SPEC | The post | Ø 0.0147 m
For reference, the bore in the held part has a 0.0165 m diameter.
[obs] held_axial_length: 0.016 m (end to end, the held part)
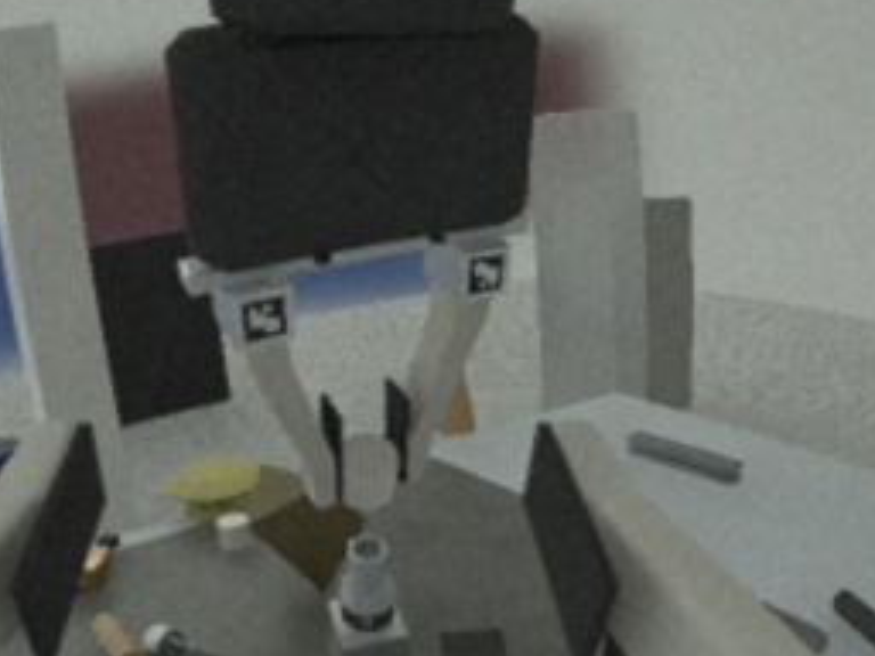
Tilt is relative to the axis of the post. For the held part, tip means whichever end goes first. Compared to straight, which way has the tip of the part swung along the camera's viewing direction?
Away from the camera

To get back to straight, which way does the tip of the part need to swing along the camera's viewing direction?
Toward the camera
